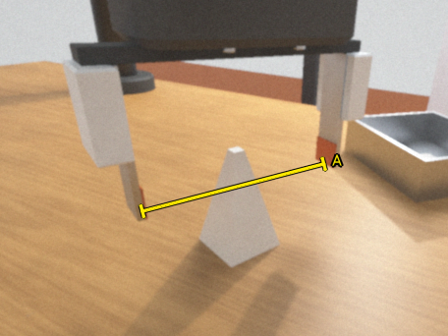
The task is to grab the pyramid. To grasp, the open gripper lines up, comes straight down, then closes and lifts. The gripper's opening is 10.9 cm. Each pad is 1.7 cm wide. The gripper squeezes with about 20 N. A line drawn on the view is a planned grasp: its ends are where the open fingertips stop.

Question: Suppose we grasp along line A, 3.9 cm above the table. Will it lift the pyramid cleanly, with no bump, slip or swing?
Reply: Yes.
